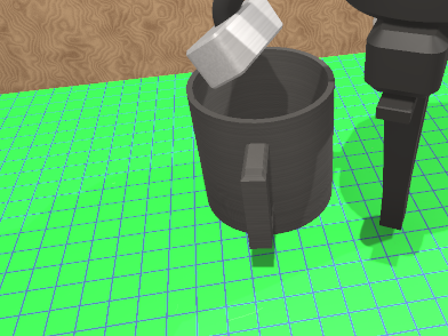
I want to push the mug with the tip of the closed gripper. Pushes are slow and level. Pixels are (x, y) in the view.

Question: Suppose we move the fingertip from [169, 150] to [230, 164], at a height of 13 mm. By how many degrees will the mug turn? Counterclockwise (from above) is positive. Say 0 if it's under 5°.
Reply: 0
